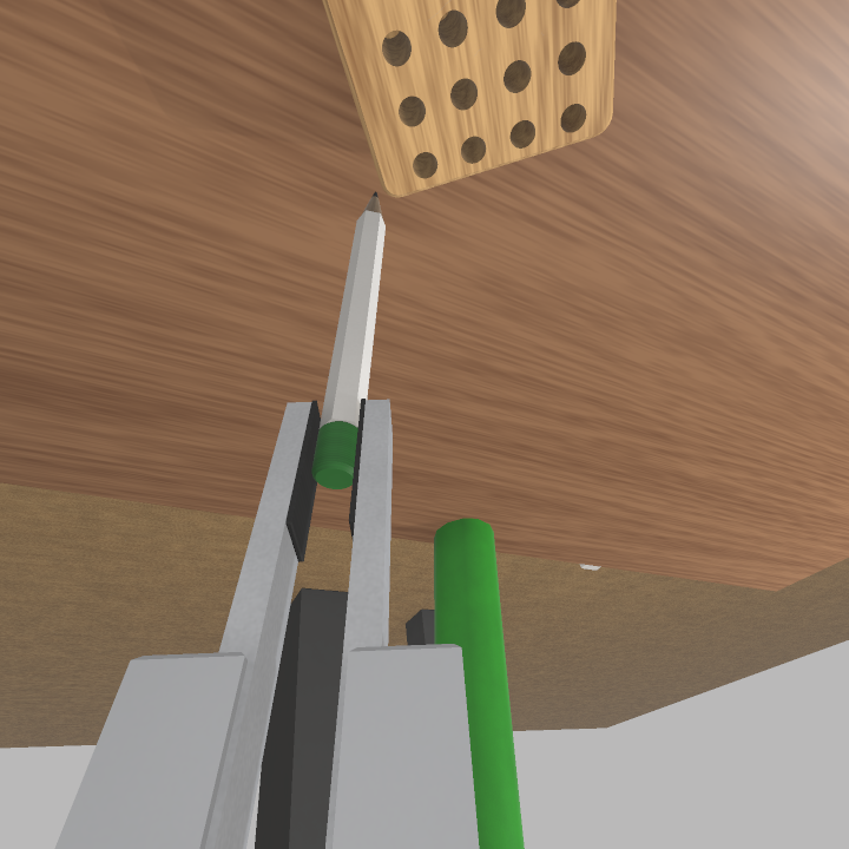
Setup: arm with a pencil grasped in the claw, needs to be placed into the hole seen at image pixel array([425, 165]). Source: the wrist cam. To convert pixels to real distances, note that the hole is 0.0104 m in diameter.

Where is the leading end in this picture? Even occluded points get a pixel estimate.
[375, 193]
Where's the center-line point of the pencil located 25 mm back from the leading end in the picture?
[370, 228]
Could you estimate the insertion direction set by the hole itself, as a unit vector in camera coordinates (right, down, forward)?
[-0.11, -0.74, 0.66]
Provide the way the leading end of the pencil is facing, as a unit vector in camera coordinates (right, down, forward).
[0.01, -0.77, 0.64]
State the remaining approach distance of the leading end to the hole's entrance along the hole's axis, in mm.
29 mm
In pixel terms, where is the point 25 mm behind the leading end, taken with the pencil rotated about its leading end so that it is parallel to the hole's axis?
[379, 226]
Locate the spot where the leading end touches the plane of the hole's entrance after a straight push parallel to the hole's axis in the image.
[372, 161]
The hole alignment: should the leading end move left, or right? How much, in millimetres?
21 mm right
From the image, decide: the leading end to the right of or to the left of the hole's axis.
Left
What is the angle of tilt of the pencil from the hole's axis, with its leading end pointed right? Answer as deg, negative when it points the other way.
7
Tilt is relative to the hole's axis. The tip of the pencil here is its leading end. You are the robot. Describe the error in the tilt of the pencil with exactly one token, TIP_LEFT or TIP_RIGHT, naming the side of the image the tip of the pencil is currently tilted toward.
TIP_RIGHT
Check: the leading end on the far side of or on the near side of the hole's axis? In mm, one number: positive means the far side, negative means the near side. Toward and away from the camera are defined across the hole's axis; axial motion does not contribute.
-6
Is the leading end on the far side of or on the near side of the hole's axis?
Near side
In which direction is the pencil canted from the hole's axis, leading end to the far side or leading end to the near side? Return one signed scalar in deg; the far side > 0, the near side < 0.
0
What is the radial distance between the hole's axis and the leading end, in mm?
22
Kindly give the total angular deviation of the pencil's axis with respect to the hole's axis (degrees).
7
